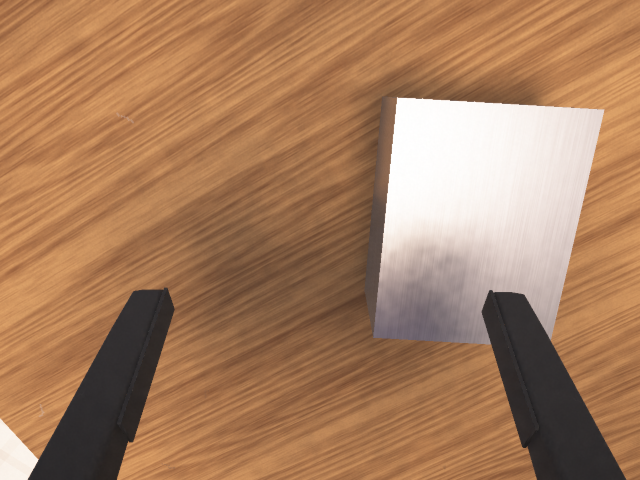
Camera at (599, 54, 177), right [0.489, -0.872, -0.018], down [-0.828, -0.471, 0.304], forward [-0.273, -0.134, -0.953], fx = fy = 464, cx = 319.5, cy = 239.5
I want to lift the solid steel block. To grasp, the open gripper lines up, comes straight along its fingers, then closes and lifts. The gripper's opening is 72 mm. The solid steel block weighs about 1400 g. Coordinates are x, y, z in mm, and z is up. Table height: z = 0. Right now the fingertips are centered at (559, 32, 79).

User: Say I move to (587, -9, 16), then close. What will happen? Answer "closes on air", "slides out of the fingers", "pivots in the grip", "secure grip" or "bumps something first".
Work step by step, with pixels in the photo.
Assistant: Open fingertips: (366, 212) and (570, 213)
Their height above the table: 16 mm
Way in: clear.
The fingers overlap it by 27 mm from their tips.
Width at the pads: 58 mm
Once gripped, the pads press on it head-on.
Weight: about 1400 g
Center of mass: (461, 216)
The pads can hold that.
Answer: secure grip
